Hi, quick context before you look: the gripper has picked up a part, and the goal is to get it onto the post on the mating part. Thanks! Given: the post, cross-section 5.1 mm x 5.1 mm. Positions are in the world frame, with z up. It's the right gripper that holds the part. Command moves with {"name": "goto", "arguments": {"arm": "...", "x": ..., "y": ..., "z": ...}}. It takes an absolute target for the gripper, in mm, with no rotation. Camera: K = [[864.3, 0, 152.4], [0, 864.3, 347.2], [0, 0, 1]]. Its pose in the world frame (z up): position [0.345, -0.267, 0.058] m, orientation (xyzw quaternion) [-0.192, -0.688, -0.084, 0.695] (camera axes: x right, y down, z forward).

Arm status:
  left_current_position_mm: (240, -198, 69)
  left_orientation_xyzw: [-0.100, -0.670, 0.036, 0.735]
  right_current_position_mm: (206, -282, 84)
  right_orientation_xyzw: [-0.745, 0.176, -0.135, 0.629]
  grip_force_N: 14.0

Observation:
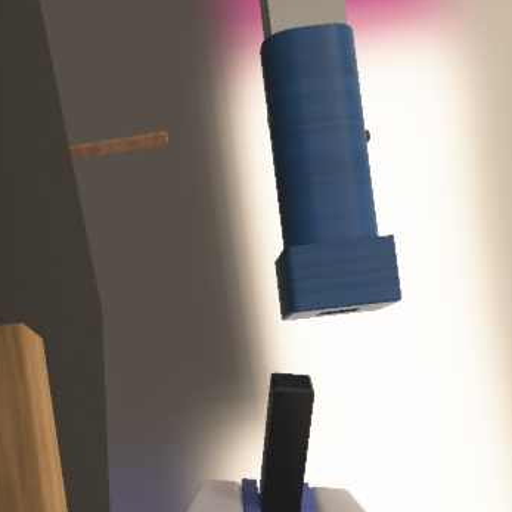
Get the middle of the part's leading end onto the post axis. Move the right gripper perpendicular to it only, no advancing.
{"name": "goto", "arguments": {"arm": "right", "x": 218, "y": -284, "z": 76}}
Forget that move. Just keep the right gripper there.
{"name": "goto", "arguments": {"arm": "right", "x": 206, "y": -282, "z": 84}}
